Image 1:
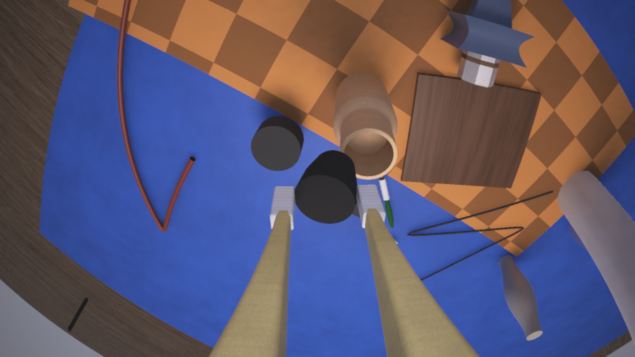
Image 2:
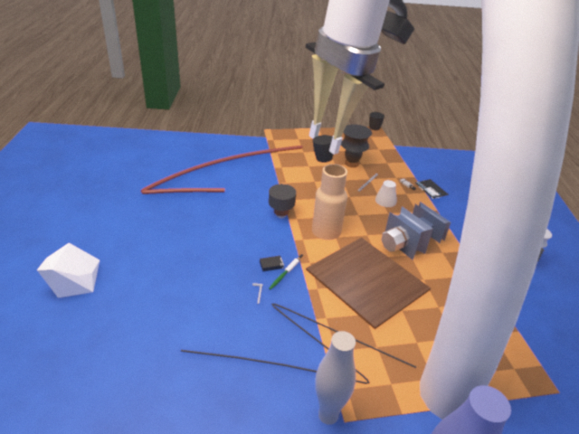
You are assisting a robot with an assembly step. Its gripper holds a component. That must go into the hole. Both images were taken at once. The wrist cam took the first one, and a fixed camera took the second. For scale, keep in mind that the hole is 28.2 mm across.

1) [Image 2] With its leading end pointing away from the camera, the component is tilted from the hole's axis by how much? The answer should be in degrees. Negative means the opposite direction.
-3.0
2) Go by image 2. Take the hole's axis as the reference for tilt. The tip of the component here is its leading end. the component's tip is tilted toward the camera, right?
yes
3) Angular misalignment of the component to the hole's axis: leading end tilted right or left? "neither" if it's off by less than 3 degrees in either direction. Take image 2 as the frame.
right
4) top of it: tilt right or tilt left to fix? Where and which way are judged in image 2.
right
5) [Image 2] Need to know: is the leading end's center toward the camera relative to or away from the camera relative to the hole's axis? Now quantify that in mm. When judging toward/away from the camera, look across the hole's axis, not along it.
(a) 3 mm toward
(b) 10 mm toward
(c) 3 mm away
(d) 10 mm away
d
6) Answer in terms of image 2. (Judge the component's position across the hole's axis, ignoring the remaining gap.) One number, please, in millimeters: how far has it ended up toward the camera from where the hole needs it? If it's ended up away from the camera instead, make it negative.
-10 mm
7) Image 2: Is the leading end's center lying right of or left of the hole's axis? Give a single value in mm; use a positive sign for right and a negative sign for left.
-16
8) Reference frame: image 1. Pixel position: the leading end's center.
(334, 167)
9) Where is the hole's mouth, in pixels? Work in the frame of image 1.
(368, 155)
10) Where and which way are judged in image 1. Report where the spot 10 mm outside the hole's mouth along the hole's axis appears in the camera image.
(369, 164)
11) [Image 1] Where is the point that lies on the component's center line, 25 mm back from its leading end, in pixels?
(325, 196)
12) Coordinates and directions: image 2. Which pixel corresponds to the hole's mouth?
(335, 170)
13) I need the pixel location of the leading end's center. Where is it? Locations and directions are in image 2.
(324, 158)
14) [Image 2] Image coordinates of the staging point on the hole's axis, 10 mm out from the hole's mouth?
(335, 163)
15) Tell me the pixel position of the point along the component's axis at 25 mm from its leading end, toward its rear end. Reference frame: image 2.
(323, 141)
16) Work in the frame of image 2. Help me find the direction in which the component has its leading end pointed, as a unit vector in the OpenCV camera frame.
[0.07, 0.83, 0.56]
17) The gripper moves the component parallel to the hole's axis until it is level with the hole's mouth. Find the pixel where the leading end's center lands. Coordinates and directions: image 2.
(323, 165)
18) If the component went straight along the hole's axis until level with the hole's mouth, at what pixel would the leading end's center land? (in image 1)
(335, 158)
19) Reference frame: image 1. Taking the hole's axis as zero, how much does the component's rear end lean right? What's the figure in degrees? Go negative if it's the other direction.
-8.1
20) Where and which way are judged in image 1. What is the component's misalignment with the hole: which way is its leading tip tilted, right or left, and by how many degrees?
Right, 8.1 degrees
